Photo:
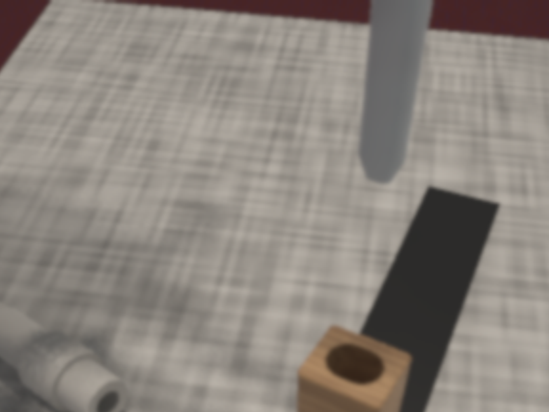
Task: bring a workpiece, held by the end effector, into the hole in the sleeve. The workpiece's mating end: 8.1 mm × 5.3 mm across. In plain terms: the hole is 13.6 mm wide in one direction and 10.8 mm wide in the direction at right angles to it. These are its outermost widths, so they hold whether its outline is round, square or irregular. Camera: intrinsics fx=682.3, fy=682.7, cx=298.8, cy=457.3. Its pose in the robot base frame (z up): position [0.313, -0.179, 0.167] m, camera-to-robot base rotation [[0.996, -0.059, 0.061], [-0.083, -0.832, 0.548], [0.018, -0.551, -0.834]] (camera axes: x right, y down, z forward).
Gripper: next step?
It's lined up and straight, so guide it straight in.

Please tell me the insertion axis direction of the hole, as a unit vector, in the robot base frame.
[0.00, 0.00, -1.00]

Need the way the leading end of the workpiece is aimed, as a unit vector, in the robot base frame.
[0.00, 0.00, -1.00]

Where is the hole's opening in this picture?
(354,363)

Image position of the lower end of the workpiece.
(378,176)

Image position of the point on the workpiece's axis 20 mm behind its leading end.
(395,50)

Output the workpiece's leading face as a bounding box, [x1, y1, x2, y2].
[364, 169, 393, 184]

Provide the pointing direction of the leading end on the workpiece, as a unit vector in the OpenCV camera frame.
[-0.02, 0.55, 0.83]

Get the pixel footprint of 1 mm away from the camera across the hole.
3.4

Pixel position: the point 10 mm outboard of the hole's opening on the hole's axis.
(358,332)

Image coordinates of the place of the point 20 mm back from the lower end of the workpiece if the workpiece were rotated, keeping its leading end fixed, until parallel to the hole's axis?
(395,50)

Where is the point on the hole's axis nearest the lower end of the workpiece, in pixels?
(378,176)

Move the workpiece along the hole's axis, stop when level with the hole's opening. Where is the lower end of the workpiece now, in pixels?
(354,363)
